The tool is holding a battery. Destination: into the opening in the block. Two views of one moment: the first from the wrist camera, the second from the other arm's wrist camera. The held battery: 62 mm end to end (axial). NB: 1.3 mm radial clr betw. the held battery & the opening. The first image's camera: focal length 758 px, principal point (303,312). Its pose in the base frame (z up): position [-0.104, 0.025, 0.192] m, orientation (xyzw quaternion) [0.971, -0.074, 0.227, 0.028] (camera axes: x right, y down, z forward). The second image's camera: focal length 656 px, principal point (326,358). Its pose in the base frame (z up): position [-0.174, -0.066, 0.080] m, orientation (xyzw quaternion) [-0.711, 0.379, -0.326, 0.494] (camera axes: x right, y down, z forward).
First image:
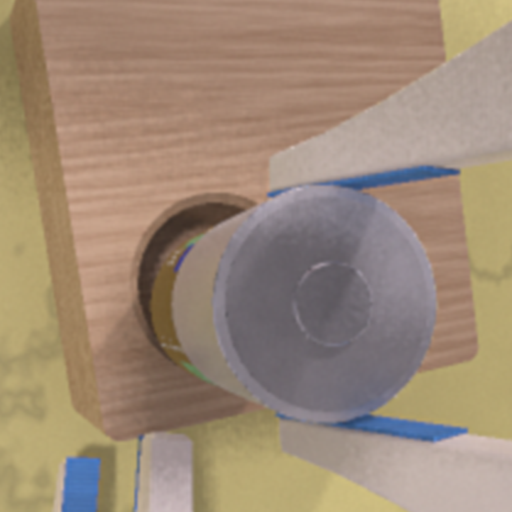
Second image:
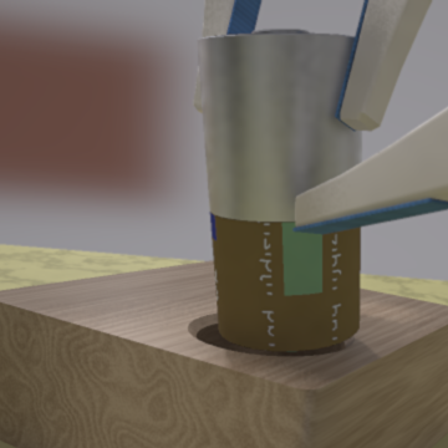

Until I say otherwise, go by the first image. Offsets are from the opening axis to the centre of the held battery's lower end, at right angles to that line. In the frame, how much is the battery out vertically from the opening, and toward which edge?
4.7 mm, toward the bottom edge
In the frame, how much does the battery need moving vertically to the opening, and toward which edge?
4.7 mm, toward the top edge
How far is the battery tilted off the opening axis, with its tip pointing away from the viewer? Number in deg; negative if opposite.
7
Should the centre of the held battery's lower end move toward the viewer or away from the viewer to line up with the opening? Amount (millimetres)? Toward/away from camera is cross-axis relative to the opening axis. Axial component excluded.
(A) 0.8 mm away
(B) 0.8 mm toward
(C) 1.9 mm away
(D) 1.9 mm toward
B
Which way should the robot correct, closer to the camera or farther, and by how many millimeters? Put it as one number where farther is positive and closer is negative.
-0.8 mm
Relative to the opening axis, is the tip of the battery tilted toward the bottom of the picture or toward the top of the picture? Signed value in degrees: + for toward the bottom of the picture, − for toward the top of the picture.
1
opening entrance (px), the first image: (222,284)
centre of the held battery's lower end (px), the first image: (228,306)
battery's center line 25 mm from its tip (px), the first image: (260,305)
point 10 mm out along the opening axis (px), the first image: (239,283)
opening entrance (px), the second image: (272,331)
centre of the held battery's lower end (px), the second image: (289,326)
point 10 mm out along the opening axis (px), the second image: (274,290)
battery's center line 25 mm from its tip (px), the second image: (286,219)
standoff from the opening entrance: 2.1 mm
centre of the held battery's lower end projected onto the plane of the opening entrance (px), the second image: (289,335)
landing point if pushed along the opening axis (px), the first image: (225,306)
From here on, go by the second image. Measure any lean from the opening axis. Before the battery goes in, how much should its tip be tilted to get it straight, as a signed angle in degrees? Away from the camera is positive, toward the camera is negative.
-5°
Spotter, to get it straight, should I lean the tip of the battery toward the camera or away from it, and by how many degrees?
Toward the camera, 5°
